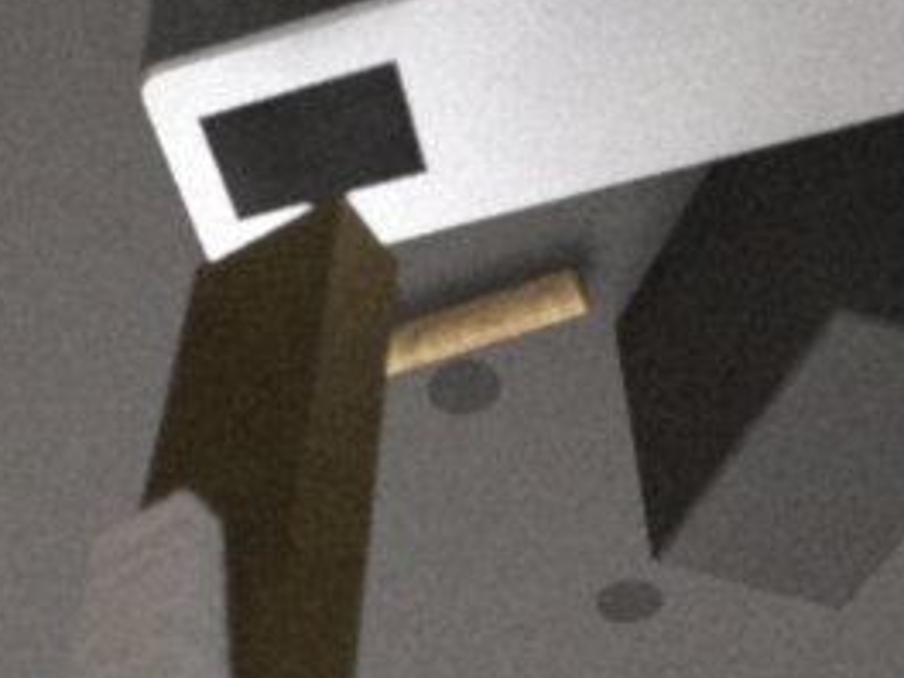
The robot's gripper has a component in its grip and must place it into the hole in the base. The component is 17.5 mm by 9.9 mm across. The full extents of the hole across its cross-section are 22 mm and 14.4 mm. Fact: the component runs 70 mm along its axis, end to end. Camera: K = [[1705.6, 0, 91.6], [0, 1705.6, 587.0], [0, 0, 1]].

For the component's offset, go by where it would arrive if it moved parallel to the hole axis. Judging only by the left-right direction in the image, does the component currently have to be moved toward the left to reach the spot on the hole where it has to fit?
No
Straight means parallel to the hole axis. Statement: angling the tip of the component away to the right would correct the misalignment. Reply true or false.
false
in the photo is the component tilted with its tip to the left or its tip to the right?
right
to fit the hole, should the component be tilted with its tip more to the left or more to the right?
left
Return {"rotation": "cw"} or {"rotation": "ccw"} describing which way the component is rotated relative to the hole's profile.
{"rotation": "ccw"}
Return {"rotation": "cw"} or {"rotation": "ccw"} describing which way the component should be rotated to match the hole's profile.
{"rotation": "cw"}
